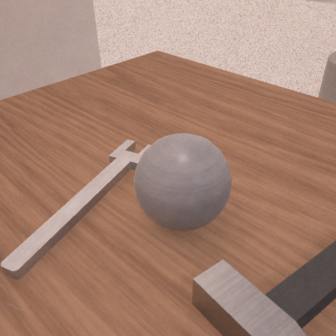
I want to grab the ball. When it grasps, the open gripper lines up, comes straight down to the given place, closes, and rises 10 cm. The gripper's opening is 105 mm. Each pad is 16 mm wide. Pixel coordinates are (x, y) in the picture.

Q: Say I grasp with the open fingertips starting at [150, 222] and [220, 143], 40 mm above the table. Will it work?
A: Yes
